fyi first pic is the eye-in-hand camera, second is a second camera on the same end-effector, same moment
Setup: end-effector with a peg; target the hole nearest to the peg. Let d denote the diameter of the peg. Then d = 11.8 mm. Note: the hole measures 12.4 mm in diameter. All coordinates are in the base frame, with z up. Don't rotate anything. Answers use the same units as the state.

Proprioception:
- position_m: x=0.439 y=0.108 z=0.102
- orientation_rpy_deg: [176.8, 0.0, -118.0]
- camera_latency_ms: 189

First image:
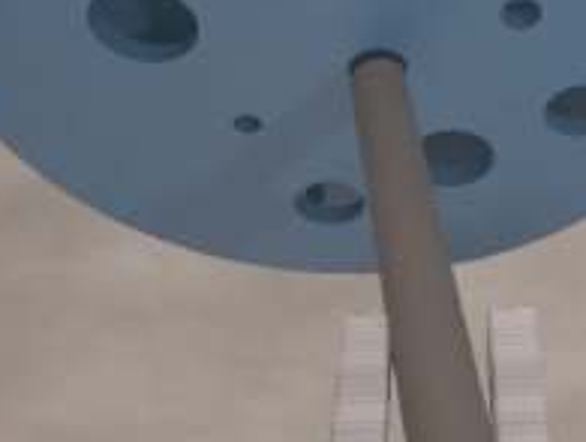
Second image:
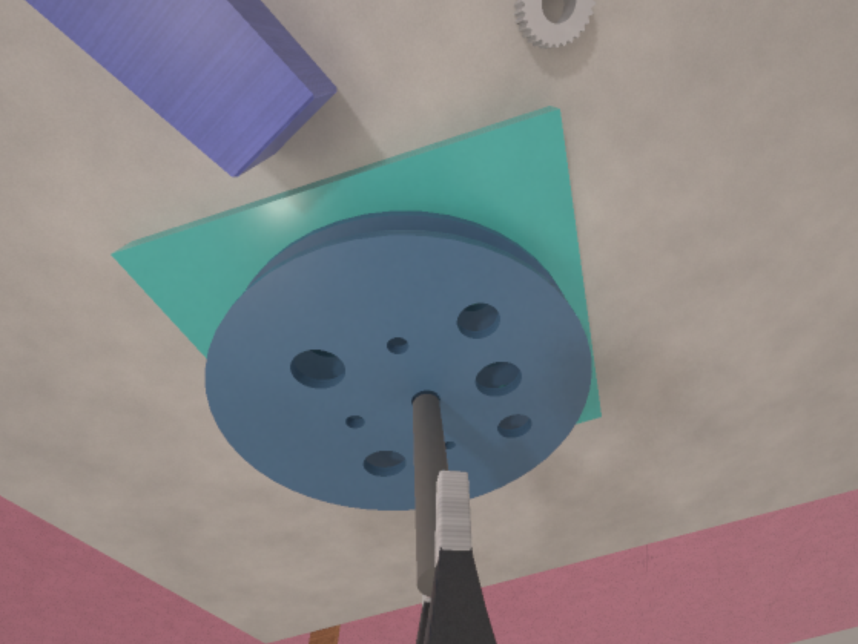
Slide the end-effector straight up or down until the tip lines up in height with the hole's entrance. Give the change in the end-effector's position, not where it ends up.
x=0.000 y=0.000 z=-0.003
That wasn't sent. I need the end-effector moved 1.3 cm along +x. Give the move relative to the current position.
x=0.013 y=0.000 z=0.000
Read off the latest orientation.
[176.8, 0.0, -118.0]
